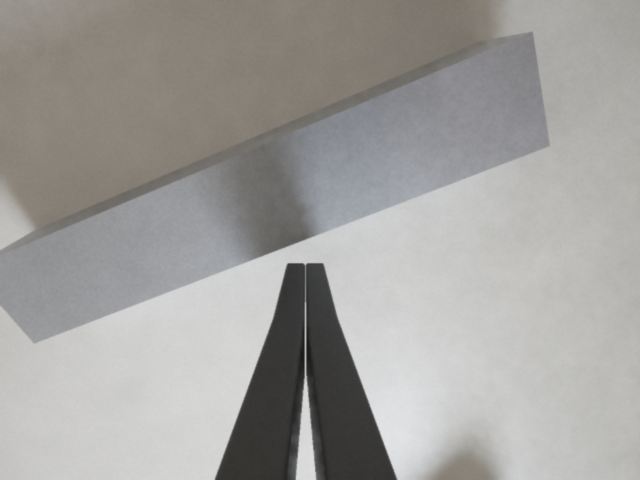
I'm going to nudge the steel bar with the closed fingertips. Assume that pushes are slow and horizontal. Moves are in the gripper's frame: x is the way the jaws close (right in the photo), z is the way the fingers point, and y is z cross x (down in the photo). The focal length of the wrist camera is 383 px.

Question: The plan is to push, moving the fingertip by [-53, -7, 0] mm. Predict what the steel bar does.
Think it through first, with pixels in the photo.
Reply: The push goes from [305, 289] to [121, 268].
In the photo, it goes mostly left.
The center of mass is at [254, 194].
The push's line passes below the center of mass.
Pushing left, below the center of mass, turns it clockwise.
Answer: It slides, and turns clockwise by about 10° (seen from above).

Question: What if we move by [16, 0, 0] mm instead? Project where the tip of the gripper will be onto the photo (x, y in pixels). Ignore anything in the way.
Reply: [359, 289]

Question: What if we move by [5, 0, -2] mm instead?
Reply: [322, 292]

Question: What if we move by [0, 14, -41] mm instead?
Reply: [305, 443]
